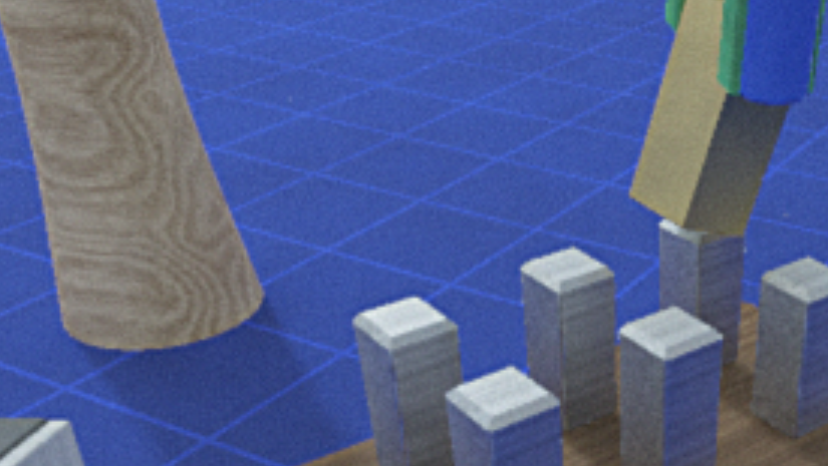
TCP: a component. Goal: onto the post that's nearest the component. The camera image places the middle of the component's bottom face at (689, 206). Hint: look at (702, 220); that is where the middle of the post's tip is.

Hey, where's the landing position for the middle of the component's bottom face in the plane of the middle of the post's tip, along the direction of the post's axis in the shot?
(689, 228)

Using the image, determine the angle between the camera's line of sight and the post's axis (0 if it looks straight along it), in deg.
67°

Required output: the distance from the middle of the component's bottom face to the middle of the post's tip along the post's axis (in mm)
4.5 mm

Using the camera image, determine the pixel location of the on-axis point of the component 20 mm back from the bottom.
(722, 105)

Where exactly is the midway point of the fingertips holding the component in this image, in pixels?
(734, 55)

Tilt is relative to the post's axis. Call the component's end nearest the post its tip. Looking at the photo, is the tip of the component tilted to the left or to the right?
To the left.

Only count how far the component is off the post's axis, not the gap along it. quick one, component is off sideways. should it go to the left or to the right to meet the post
to the right

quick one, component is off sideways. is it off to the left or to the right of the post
to the left

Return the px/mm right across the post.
5.1

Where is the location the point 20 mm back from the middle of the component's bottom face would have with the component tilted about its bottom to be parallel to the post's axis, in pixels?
(692, 101)

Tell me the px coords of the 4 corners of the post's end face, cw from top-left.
(665, 218), (705, 206), (740, 223), (700, 236)

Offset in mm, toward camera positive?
3.8 mm
